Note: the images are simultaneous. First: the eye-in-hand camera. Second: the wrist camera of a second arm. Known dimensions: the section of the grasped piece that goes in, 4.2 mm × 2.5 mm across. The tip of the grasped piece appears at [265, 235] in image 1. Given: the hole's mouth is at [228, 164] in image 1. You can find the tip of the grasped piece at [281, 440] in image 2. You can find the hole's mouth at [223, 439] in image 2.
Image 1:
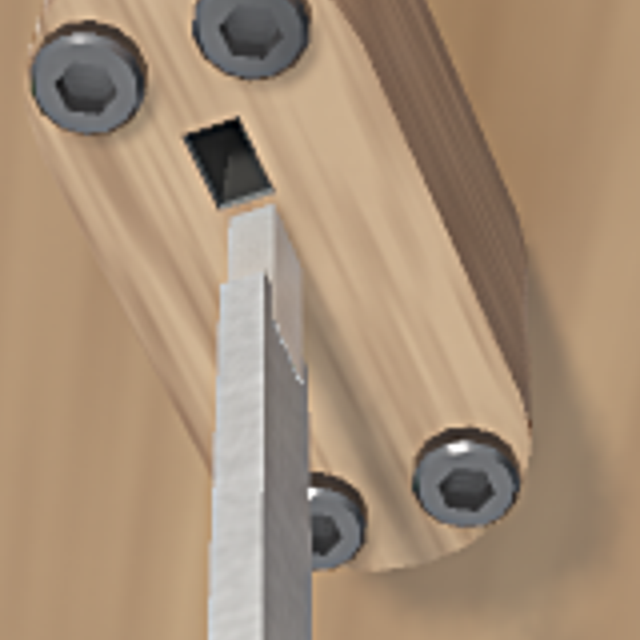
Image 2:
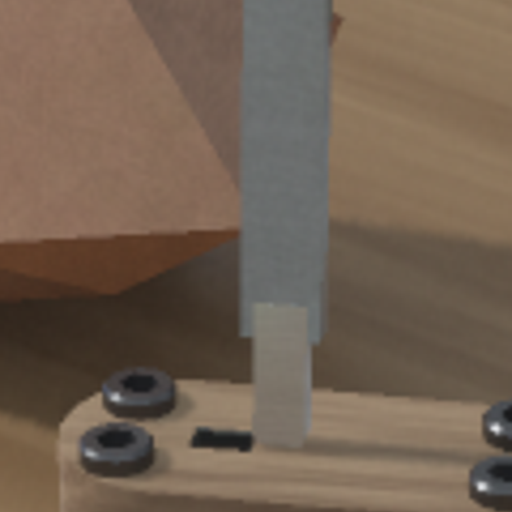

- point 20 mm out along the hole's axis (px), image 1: [194, 381]
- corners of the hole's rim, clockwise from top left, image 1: [186, 137], [236, 121], [270, 190], [220, 206]
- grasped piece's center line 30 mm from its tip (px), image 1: [262, 580]
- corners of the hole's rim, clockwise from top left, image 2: [198, 428], [254, 432], [248, 450], [192, 445]
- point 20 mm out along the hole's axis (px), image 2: [221, 211]
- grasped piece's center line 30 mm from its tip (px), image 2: [286, 82]
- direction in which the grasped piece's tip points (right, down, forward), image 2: [-0.04, 0.90, 0.44]
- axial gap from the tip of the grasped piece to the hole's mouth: 0.2 mm
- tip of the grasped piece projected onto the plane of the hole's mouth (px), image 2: [281, 443]
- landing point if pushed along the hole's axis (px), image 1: [265, 233]

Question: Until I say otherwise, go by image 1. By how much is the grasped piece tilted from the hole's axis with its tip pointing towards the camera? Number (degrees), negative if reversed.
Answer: -2.1

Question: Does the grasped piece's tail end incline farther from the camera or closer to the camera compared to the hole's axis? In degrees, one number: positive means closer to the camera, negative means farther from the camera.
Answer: 2.1

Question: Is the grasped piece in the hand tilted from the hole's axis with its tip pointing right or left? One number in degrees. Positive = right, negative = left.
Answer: -3.4

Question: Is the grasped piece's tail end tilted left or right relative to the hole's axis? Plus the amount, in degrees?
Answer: right, 3.4 deg

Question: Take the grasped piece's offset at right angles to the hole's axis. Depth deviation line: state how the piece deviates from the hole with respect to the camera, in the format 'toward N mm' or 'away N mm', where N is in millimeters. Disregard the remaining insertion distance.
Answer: away 3.9 mm

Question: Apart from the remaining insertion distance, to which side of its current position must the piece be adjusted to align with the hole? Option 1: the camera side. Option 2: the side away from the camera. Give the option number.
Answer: 1

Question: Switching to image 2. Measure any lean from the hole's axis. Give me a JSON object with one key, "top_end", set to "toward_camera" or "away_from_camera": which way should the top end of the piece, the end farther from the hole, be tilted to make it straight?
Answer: {"top_end": "toward_camera"}

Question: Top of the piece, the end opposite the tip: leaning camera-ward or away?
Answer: Away

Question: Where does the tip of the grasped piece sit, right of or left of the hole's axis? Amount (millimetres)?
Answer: right, 4.6 mm

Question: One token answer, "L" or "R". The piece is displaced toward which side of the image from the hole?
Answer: R
